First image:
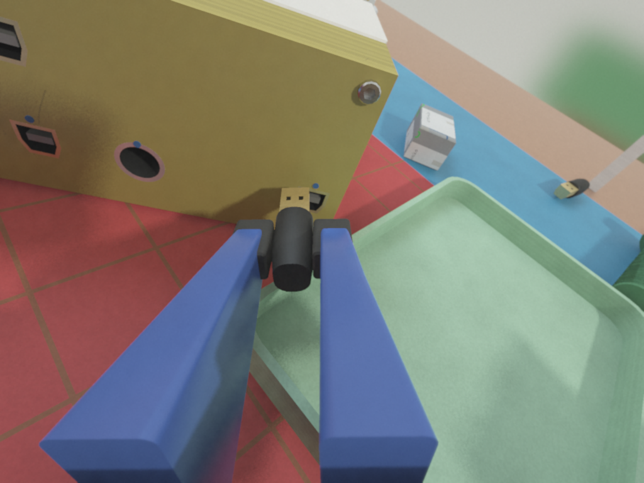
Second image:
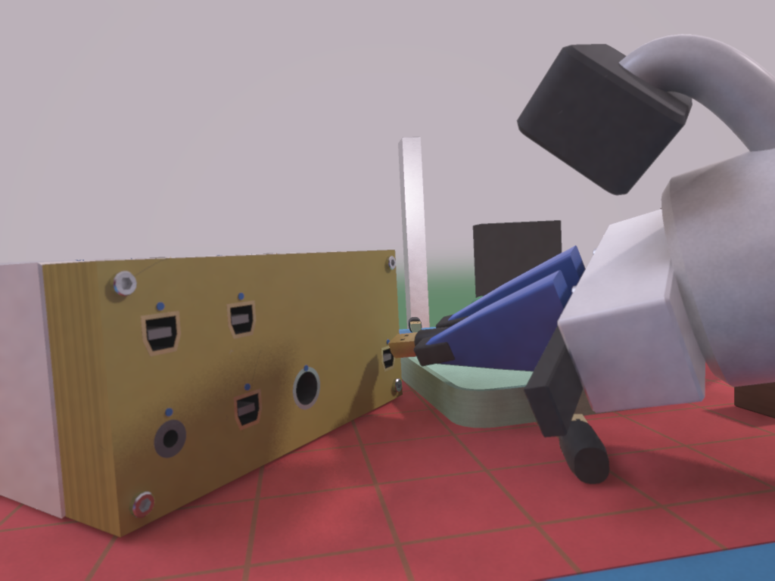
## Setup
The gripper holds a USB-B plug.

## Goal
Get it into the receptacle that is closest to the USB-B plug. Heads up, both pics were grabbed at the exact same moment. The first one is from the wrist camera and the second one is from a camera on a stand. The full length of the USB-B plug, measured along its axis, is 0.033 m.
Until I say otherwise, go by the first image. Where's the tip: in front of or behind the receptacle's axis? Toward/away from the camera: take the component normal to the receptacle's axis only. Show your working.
The first image: tip at (296, 197), receptacle at (310, 200)
The second image: tip at (395, 346), receptacle at (388, 357)
Let g be the gap along the axis, d the offset away from the first image's camera, and s the offset to the right in the first image
s ≈ -4.5 mm
In the first image it looks -0.9 mm out along the axis: 0.66 g + 0.75 d + 0.02 s = -0.9
In the second image it looks -4.6 mm across the axis (down is positive): 0.91 d - 0.42 s = -4.6
Solving: g = 6.9 mm, d = -7.1 mm
So: In front
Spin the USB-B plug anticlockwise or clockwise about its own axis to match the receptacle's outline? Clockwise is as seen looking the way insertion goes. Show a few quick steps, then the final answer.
Across its tip, its midline runs from (283, 197) to (309, 197)
Matched to the receptacle, that would run from (283, 194) to (308, 200)
So it's rolled about 17° anticlockwise
So: Clockwise
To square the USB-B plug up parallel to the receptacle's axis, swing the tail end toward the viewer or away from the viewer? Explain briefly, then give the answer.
If it were straight, the USB-B plug would be seen about 41° from end-on
It's seen about 34° from end-on
Its tail end leans 41 - 34 = 7° toward the viewer, so its tip points away from the viewer
So: Away
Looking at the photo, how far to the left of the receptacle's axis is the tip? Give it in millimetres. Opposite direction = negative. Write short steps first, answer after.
Tip at (296, 197), receptacle at (310, 200)
Gap along the axis ≈ 6.9 mm
Pushed straight in, it lands at (297, 183)
Its miss has a component of 13.9 px to the left
Scale that way ≈ 3.06 px/mm
Offset = 13.9 / 3.06 = 4.5 mm
So: 4.5
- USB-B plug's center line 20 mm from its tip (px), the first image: (293, 241)
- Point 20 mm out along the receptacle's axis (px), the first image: (309, 245)
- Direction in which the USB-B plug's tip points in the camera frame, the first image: [-0.03, -0.67, 0.74]
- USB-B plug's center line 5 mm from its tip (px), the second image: (405, 345)
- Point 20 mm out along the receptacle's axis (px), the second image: (431, 360)
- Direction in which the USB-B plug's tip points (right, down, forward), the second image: [-0.84, 0.12, 0.53]
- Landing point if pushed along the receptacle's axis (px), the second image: (380, 346)
